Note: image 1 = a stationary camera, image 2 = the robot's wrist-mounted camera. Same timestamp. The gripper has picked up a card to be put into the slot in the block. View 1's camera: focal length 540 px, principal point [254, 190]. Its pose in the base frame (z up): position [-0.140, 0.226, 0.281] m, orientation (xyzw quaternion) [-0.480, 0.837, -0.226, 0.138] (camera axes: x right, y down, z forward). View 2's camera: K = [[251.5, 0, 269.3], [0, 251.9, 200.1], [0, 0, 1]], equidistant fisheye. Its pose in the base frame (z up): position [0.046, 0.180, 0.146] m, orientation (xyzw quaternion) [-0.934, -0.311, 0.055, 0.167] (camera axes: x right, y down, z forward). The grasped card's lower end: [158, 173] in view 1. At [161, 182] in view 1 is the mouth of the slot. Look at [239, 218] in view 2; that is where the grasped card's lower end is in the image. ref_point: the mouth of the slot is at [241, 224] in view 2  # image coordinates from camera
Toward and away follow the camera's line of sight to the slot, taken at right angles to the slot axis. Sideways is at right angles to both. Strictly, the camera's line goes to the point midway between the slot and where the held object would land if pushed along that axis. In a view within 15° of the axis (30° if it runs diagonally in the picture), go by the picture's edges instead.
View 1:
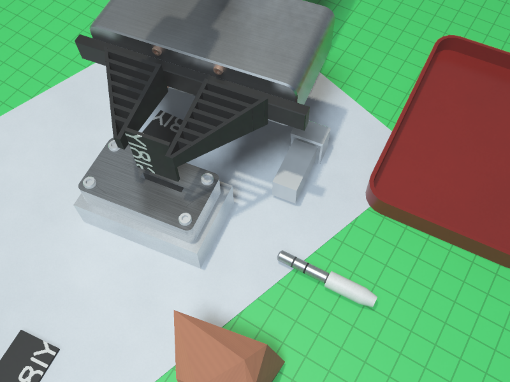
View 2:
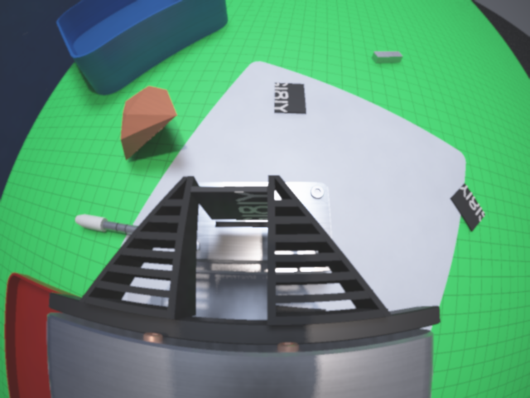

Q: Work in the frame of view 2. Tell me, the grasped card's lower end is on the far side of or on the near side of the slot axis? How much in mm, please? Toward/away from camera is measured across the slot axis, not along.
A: Far side, 0.2 mm

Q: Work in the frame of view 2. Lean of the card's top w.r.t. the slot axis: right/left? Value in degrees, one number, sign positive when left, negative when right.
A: 0

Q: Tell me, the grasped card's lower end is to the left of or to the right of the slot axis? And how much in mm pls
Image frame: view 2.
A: Right, 0.1 mm
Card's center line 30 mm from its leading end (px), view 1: [148, 138]
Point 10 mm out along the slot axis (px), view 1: [158, 172]
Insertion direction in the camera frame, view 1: [0.01, 0.51, 0.86]
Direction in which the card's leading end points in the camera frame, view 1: [0.02, 0.51, 0.86]
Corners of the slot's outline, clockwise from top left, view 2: [215, 220], [269, 221], [269, 227], [214, 227]
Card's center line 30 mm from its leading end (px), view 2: [228, 191]
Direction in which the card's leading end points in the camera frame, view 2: [0.00, 0.34, 0.94]
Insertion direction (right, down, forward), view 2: [0.00, 0.35, 0.94]
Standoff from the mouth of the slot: 9.5 mm
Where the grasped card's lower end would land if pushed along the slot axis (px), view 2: [241, 223]
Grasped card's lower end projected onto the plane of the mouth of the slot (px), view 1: [161, 182]

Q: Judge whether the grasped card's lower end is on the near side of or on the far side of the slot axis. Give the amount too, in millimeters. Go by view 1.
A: Near side, 0.2 mm

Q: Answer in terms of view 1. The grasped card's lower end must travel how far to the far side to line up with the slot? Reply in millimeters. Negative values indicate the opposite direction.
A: +0.2
